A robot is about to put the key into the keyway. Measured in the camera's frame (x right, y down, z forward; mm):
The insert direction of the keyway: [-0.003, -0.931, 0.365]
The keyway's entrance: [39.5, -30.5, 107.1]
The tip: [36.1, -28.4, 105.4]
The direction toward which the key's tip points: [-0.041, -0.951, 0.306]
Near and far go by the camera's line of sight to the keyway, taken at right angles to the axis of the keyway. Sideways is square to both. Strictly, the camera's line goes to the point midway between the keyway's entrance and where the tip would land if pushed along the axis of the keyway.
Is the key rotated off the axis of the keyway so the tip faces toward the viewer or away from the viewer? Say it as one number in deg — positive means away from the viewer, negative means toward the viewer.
-4.2
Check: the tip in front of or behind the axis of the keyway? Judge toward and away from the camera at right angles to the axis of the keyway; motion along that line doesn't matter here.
In front
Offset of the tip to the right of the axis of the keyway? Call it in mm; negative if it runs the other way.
-3
